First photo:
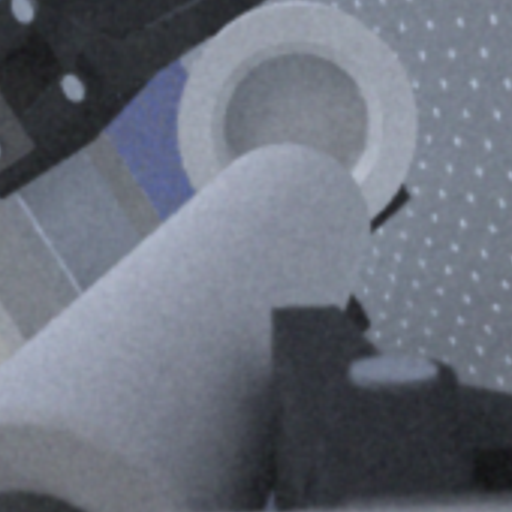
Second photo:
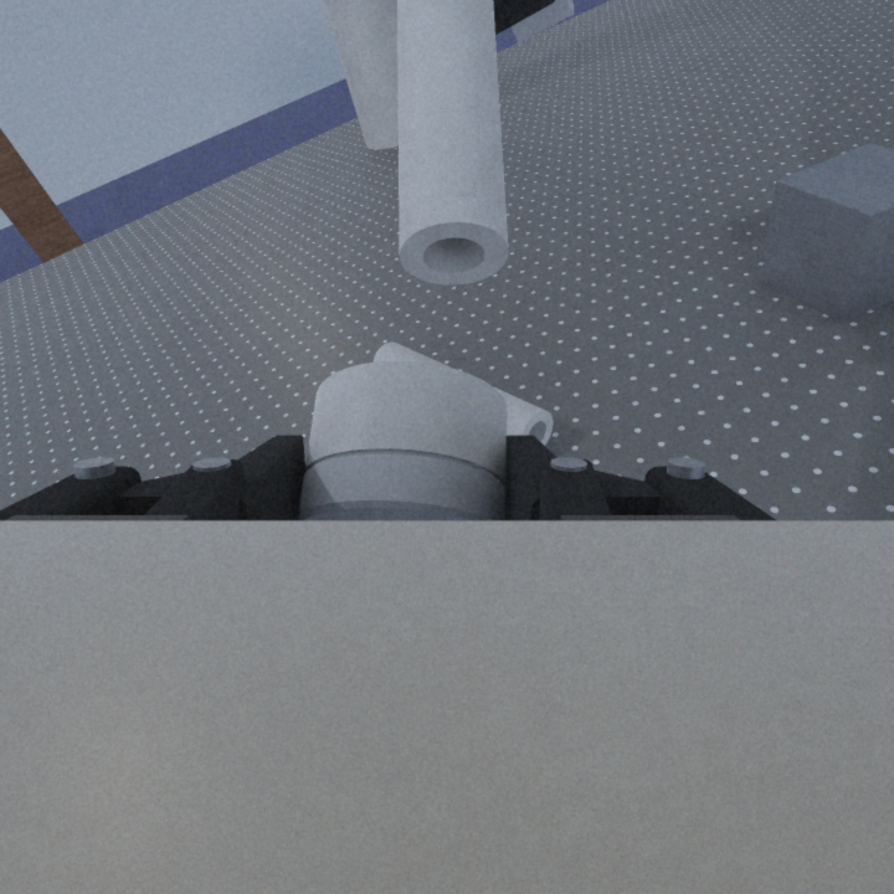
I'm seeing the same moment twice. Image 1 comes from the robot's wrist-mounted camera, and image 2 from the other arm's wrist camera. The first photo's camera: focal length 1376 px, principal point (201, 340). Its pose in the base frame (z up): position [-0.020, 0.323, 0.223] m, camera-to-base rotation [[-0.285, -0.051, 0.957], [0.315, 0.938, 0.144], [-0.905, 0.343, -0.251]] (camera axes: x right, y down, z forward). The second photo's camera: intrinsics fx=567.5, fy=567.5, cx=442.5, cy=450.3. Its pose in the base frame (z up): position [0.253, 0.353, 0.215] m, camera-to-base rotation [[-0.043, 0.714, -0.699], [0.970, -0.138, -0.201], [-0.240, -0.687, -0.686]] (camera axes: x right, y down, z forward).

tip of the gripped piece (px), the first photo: (286, 227)
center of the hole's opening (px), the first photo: (297, 128)
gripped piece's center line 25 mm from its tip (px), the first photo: (255, 271)
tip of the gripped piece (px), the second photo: (454, 256)
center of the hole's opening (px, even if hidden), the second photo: (412, 409)
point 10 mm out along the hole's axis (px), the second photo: (416, 363)
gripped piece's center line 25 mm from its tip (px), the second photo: (450, 149)
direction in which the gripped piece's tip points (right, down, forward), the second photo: [0.03, 0.97, -0.24]
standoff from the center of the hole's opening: 31 mm
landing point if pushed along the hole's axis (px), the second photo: (445, 395)
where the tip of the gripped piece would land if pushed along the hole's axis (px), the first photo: (282, 186)

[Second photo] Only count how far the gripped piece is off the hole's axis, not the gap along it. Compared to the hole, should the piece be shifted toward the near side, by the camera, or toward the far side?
Toward the far side, 7 mm.

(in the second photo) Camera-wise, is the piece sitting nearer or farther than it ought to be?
nearer

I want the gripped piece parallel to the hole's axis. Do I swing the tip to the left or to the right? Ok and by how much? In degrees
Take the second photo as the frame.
5.1 degrees left

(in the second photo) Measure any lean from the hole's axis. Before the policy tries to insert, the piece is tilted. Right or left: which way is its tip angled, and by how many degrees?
Right, 5.1 degrees

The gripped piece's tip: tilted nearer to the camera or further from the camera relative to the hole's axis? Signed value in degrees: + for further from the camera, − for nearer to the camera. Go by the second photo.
7.5

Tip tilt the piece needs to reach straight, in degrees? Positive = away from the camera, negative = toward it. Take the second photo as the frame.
-7.5°
